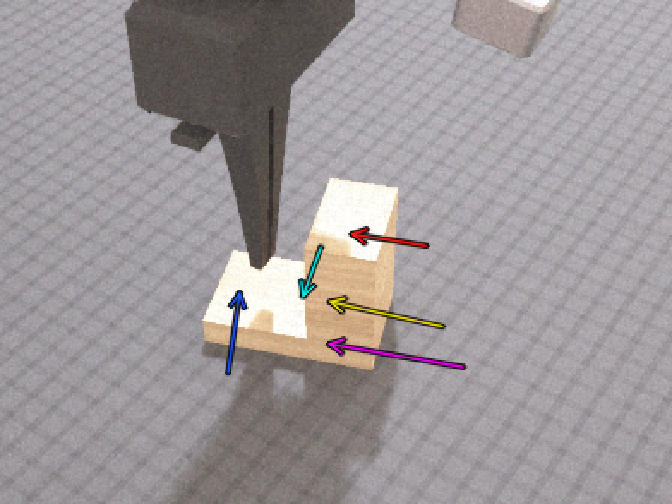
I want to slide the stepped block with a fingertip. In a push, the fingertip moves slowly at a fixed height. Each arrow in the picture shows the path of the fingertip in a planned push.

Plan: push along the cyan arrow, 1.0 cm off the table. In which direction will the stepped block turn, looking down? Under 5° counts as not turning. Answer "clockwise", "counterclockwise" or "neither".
counterclockwise
